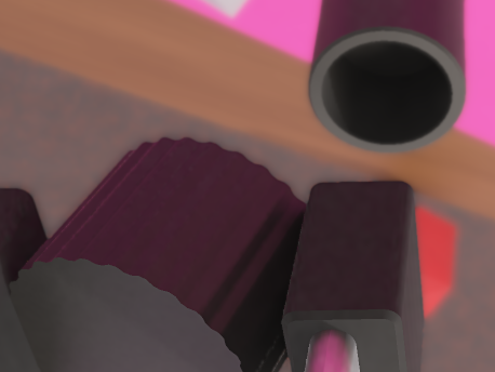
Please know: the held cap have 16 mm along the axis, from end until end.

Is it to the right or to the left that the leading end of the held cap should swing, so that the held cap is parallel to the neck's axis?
Left
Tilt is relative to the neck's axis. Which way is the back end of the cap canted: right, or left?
It's canted left.
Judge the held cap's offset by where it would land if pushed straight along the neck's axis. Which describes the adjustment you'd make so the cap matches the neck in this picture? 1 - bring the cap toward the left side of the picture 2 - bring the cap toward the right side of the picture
2
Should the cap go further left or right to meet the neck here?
right
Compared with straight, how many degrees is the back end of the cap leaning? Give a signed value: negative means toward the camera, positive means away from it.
+5°
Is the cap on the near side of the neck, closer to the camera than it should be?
No
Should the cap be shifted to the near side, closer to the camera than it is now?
Yes
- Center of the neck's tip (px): (387, 94)
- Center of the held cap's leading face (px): (220, 232)
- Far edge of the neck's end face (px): (375, 154)
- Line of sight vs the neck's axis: 37°
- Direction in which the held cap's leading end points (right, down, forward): [0.29, -0.56, 0.78]
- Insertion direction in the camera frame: [-0.05, -0.59, 0.81]
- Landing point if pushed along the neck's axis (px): (250, 105)
